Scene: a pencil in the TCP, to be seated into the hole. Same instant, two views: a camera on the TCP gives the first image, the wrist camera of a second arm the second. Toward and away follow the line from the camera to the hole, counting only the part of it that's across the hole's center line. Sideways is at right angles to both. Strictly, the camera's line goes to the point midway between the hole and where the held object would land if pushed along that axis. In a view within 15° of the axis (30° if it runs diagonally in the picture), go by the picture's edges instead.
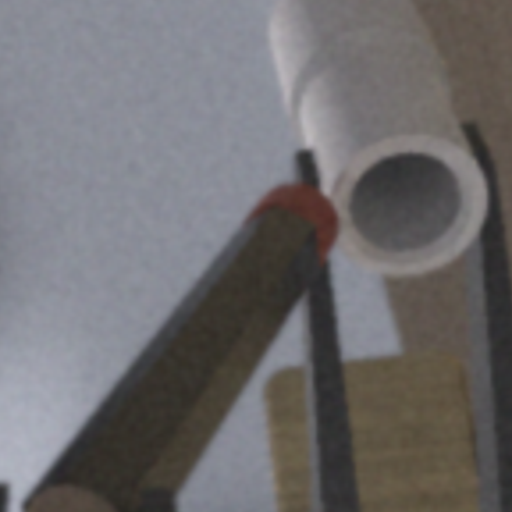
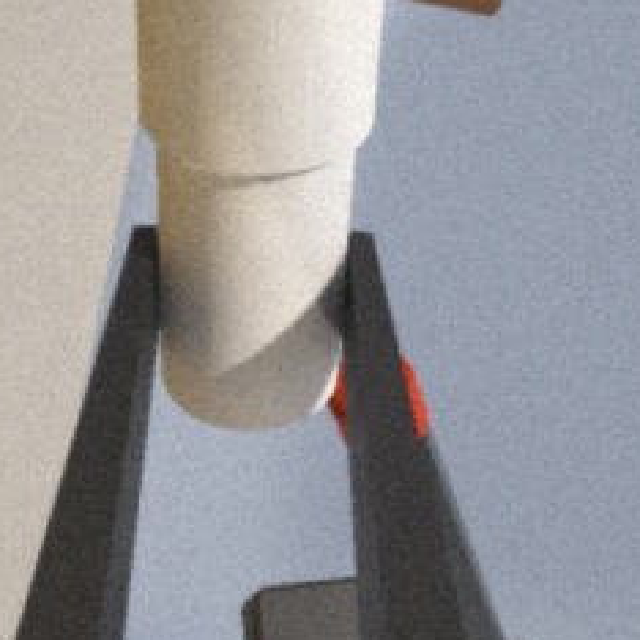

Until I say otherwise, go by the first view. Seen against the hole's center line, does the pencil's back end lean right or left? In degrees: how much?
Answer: left, 16°
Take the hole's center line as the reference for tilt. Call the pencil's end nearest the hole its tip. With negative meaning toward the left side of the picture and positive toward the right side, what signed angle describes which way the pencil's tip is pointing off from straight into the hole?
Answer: +16°
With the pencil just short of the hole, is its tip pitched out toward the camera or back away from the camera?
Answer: Back away from the camera
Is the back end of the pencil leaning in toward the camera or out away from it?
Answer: toward
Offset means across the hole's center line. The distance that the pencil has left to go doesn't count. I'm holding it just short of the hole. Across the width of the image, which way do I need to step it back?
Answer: To the right.
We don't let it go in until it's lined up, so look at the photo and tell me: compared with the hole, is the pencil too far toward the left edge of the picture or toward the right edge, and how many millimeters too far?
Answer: Toward the left edge, 12.8 mm
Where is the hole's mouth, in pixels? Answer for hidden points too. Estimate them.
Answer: (406, 207)
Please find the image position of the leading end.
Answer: (298, 220)
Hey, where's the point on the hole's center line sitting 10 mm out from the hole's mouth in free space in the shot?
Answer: (420, 245)
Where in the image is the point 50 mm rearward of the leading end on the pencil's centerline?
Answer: (173, 398)
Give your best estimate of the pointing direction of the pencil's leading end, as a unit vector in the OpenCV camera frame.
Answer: [0.38, -0.40, 0.84]
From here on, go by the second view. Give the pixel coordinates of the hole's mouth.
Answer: (249, 366)
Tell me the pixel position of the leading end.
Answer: (367, 380)
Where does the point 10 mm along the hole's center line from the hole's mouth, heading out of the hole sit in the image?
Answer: (247, 433)
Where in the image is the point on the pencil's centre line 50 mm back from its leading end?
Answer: (452, 595)
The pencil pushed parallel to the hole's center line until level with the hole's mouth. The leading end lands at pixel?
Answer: (369, 355)
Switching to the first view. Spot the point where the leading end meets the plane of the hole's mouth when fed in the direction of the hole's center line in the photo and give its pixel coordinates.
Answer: (295, 207)
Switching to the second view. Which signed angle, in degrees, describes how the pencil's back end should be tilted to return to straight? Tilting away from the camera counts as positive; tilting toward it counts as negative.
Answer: -11°
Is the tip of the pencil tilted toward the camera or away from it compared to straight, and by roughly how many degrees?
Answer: Toward the camera, 11°
